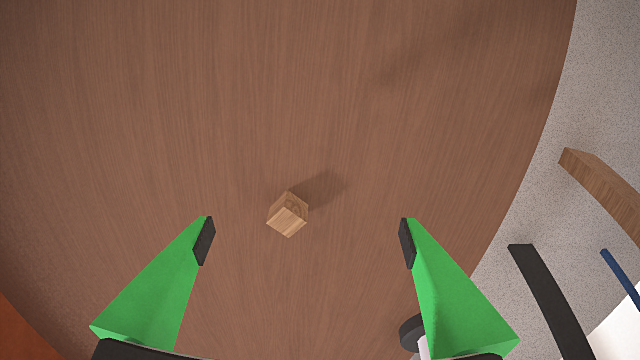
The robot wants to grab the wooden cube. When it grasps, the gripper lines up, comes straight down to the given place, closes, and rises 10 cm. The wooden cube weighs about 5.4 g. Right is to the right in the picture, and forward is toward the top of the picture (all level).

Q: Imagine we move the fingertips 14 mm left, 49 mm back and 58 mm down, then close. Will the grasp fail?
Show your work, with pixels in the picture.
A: Open fingertips: (231, 222) and (356, 224)
Their height above the table: 4 mm
Way in: clear.
The fingers overlap it by 17 mm from their tips.
They meet a corner or a slope.
That's too steep for friction to hold.
Answer: Yes.
